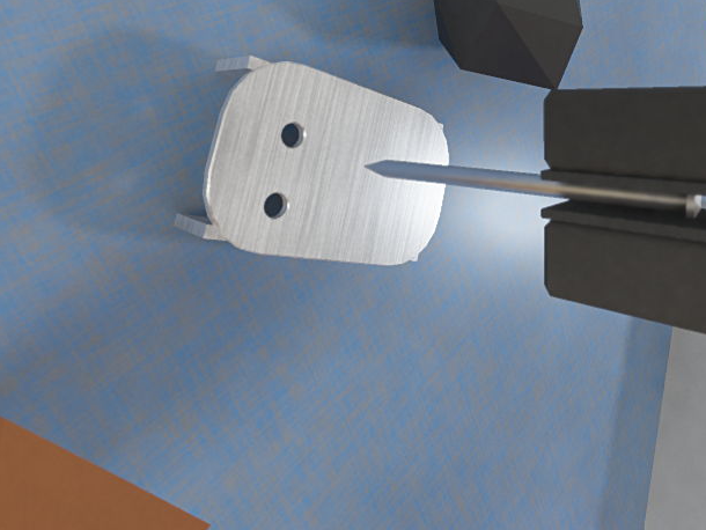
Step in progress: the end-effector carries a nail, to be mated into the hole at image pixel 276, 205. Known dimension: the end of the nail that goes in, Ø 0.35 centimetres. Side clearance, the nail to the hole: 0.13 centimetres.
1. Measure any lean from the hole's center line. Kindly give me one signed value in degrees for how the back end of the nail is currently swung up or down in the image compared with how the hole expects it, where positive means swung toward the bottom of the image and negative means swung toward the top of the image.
-2.1°

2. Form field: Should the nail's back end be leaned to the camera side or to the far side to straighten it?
The back end should be leaned 14.4° to the camera side.

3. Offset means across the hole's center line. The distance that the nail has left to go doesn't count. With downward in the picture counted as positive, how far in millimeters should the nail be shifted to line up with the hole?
+12 mm

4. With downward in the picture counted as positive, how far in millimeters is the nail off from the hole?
-12 mm
